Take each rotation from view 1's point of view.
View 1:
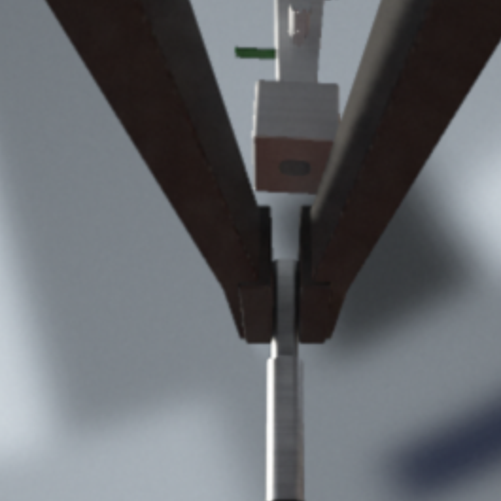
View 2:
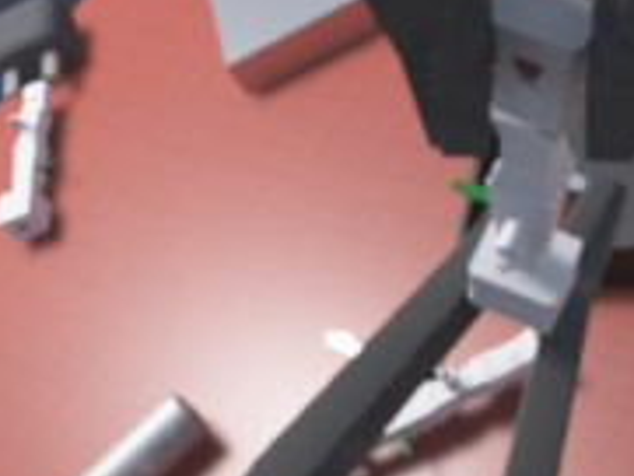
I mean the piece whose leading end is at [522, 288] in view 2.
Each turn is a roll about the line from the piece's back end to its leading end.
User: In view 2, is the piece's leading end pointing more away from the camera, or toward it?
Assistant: Away

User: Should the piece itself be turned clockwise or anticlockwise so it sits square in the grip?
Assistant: Clockwise
